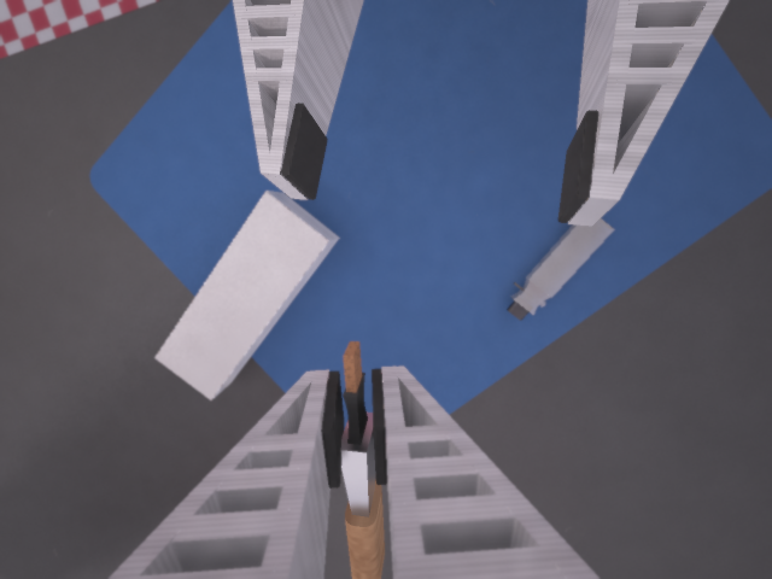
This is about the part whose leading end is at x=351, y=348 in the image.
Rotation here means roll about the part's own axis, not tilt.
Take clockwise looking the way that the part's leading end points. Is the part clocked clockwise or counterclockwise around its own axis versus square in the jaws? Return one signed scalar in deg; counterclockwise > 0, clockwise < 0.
12
